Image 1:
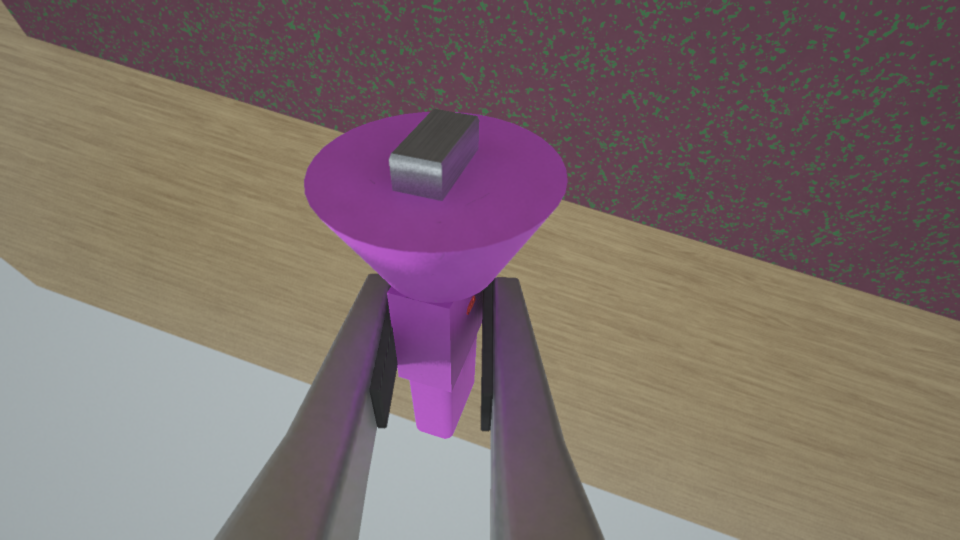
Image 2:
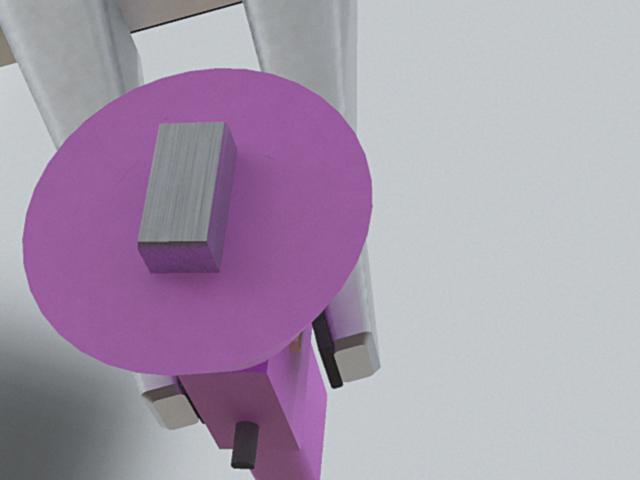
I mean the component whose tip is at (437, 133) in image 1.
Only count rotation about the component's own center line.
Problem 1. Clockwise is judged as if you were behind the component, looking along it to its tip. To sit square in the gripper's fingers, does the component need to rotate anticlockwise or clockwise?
clockwise

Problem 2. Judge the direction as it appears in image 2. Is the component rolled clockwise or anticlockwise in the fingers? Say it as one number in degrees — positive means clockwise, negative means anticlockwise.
17
